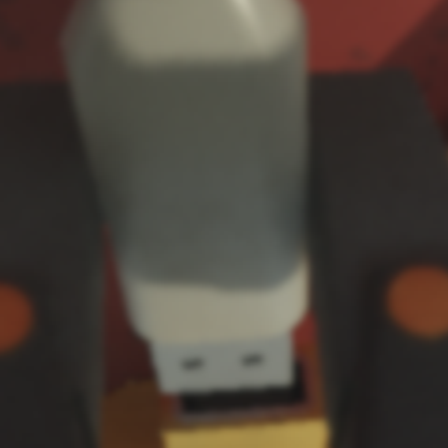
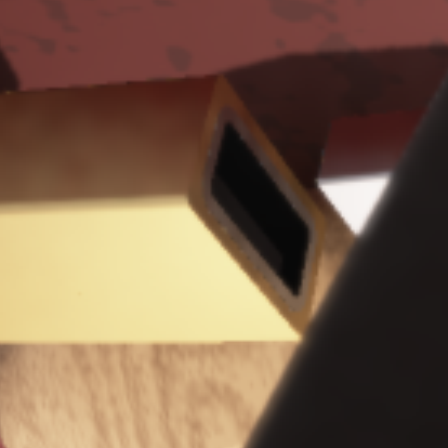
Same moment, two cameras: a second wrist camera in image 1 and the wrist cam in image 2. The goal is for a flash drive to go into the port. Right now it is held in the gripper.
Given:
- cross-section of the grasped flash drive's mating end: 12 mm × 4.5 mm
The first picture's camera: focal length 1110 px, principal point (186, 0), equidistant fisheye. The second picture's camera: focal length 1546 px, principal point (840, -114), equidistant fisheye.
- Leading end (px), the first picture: (225, 367)
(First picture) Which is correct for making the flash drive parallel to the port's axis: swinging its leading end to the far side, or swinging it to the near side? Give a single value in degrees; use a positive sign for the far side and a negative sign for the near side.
-0.5
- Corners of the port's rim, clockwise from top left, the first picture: (177, 369), (302, 359), (308, 404), (181, 415)
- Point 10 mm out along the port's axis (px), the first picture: (244, 341)
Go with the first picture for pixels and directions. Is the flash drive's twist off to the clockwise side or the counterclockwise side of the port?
clockwise
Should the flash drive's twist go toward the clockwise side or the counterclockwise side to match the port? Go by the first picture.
counterclockwise
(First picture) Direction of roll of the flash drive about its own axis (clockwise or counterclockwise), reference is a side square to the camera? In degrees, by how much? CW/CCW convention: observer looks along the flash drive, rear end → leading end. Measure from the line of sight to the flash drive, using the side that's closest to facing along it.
3.6° clockwise
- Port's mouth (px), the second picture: (262, 212)
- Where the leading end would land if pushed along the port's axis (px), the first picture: (225, 403)
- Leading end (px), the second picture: (366, 211)
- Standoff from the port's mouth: 8 mm
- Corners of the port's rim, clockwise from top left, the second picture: (226, 116), (310, 230), (297, 301), (207, 191)
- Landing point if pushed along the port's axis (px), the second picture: (244, 218)
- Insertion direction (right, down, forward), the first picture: [0.03, 0.72, 0.70]
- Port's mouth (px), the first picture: (242, 387)
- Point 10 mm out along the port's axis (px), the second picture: (415, 203)
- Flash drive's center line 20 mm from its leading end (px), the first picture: (211, 255)
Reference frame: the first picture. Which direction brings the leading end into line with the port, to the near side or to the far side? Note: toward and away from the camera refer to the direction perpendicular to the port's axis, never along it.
Far side
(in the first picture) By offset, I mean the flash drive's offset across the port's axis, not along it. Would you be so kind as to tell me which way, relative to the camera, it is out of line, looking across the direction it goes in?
Toward the camera
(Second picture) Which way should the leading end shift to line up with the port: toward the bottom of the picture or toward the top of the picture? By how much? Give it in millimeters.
0 mm
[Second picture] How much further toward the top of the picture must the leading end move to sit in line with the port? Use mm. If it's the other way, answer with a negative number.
0
